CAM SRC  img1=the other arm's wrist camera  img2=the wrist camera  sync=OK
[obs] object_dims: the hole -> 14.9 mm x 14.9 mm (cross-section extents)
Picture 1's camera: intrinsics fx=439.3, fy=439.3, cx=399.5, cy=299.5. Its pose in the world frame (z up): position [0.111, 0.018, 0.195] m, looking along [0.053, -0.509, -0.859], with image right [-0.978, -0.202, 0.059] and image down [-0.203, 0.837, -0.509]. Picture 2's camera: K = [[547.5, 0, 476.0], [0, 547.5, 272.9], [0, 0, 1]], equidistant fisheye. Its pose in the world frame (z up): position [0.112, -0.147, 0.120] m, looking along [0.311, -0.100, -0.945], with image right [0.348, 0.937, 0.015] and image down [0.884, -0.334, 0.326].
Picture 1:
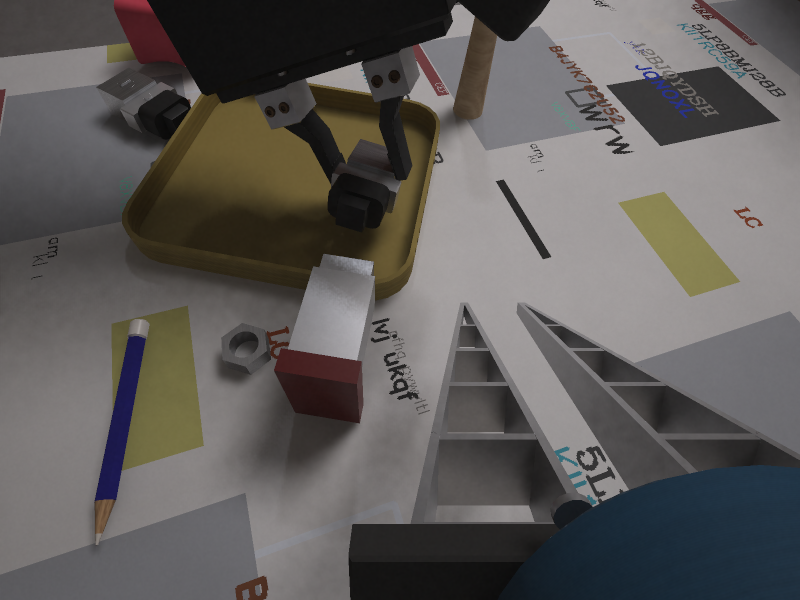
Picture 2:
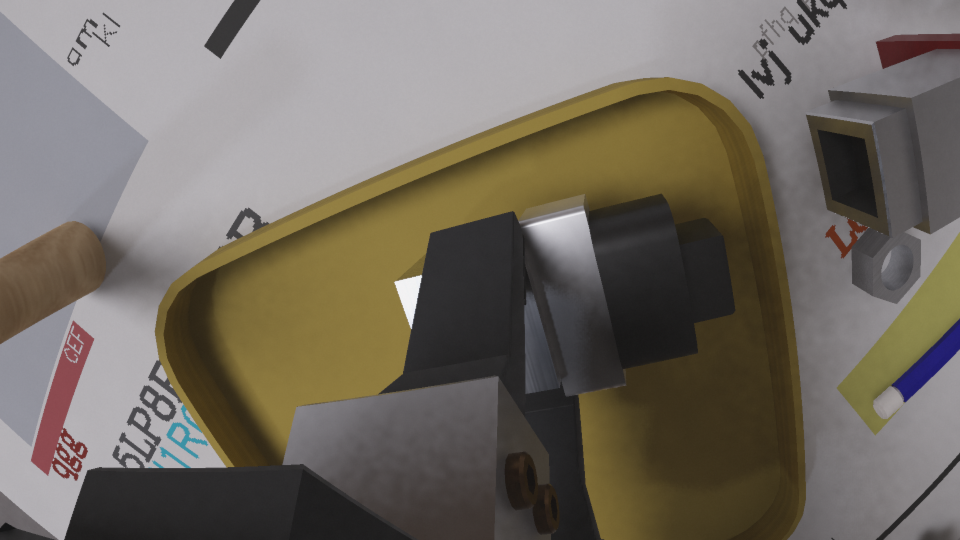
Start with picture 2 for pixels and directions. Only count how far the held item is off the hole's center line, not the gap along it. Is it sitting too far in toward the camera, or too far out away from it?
Too far out away from it
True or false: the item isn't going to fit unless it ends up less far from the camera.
True
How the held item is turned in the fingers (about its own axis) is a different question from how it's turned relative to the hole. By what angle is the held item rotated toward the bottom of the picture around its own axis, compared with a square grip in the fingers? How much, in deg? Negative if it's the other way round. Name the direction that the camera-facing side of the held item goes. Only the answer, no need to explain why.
-30
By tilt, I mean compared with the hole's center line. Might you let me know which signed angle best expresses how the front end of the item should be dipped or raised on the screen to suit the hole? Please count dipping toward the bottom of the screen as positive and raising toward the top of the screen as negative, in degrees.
-10°
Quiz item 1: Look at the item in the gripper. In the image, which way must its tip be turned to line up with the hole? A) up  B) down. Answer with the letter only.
A
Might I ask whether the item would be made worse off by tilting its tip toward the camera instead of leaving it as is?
Yes
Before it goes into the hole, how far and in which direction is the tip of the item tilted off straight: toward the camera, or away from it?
9° toward the camera
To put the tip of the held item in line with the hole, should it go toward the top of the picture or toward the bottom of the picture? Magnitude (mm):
Up, 5.5 mm
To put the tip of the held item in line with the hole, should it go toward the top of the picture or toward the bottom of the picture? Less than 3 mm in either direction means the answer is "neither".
Up
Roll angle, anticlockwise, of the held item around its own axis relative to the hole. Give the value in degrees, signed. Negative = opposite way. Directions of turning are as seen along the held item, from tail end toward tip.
6
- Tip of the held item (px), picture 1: [350, 217]
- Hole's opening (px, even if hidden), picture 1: [349, 271]
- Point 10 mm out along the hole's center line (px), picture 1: [354, 253]
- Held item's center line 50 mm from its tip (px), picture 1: [377, 165]
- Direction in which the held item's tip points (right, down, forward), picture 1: [-0.22, 0.70, -0.68]
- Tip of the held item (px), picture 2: [721, 262]
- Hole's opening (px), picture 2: [847, 171]
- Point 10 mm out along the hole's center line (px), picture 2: [807, 190]
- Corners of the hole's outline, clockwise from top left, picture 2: [817, 129], [864, 138], [878, 218], [832, 199]
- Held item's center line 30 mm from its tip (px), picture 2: [559, 299]
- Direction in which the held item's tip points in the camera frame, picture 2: [0.93, -0.22, -0.29]
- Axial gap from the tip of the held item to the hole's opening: 30.2 mm
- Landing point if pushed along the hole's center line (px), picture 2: [851, 202]
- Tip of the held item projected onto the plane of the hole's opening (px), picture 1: [335, 269]
